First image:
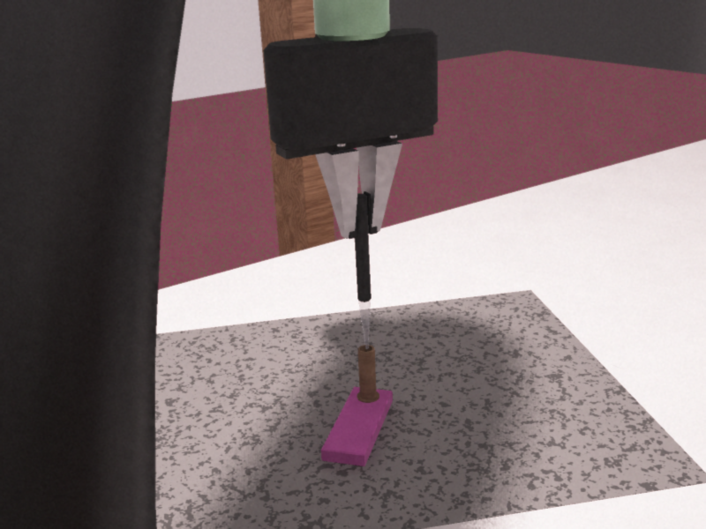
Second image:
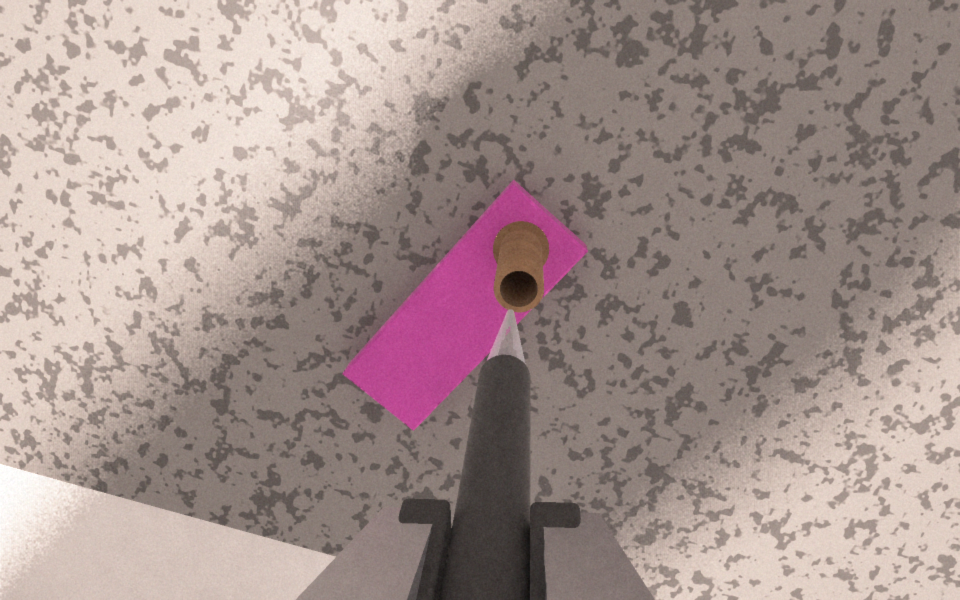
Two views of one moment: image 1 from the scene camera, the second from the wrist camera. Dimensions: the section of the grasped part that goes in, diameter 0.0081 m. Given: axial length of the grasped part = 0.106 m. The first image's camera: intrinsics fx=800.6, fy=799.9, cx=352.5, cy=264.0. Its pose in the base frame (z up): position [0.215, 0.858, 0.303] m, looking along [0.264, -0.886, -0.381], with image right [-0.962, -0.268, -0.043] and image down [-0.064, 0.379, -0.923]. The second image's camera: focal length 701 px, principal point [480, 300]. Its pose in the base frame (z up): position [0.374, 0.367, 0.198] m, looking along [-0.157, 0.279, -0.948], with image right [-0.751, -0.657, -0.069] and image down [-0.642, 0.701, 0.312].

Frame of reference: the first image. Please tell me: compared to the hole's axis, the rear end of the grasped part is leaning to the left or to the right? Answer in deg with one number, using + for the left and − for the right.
0
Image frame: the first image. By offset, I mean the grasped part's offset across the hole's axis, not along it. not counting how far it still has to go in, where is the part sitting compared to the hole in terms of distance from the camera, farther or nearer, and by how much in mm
nearer, 5 mm
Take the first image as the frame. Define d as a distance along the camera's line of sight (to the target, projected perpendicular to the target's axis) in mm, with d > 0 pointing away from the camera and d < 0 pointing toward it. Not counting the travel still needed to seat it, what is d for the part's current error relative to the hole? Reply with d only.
-5
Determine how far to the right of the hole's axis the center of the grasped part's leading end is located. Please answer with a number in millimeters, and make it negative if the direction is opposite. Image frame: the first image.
0
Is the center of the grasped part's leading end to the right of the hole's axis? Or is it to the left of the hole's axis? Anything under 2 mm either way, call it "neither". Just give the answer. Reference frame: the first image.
neither
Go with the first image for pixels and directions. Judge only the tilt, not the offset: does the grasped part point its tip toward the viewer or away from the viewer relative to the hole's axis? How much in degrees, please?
1° toward
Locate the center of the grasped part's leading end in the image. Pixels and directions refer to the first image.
[366, 348]
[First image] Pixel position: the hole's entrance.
[366, 348]
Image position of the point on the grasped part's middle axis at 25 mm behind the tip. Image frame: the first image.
[365, 314]
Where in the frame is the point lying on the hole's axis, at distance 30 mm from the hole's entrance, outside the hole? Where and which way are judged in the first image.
[364, 308]
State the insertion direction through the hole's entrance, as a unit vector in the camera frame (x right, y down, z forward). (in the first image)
[0.04, 0.92, 0.38]
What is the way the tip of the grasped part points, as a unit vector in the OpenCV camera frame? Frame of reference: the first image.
[0.05, 0.93, 0.37]
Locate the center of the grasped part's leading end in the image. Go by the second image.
[510, 312]
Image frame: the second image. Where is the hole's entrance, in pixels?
[518, 289]
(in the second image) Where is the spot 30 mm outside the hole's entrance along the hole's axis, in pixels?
[516, 337]
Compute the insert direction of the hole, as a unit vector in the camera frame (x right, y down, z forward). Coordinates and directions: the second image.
[0.07, -0.31, 0.95]
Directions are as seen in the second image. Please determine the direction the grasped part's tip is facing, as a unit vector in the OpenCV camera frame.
[0.07, -0.30, 0.95]
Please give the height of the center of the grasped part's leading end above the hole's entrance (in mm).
3
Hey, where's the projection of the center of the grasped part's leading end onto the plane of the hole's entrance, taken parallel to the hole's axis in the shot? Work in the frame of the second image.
[510, 308]
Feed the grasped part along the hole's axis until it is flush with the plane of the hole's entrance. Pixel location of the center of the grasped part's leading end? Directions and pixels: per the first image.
[367, 352]
